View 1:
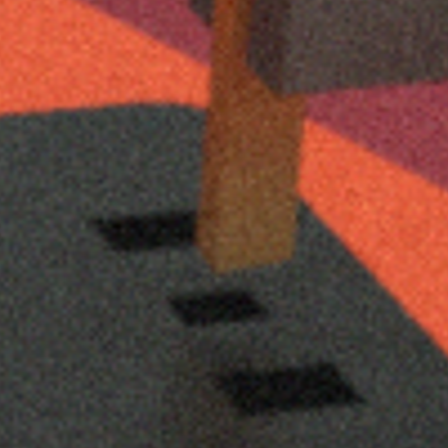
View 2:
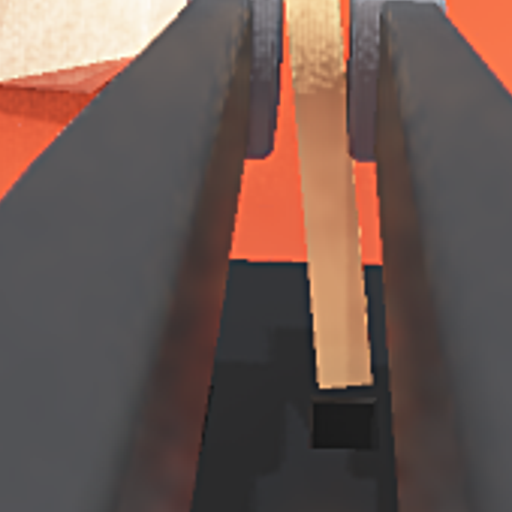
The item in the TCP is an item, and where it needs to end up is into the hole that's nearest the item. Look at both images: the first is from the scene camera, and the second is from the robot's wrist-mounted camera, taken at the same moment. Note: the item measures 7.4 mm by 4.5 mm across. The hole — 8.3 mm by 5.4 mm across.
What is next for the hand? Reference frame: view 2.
Swing the item's back end 7° to the right and 5° nearer to the camera, pivoting on its leading end. Shift the item 2 mm further from the camera. Then guide it straight in.
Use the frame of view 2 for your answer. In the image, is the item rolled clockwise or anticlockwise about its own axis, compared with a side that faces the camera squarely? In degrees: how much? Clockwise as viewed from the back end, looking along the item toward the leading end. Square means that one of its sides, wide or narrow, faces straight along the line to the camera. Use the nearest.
Clockwise, 2°
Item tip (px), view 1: [243, 252]
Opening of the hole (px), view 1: [220, 306]
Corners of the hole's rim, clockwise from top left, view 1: [166, 297], [251, 289], [274, 316], [188, 324]
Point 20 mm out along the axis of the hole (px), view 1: [243, 113]
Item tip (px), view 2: [345, 369]
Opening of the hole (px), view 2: [343, 422]
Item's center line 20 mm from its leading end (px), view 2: [325, 140]
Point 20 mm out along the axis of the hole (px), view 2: [353, 202]
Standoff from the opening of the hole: 6 mm
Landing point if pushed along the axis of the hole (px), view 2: [342, 431]
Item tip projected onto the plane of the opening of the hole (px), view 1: [237, 305]
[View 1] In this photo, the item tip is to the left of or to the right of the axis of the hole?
Right
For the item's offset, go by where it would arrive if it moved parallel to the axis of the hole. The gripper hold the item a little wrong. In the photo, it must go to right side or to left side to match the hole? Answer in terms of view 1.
Left side
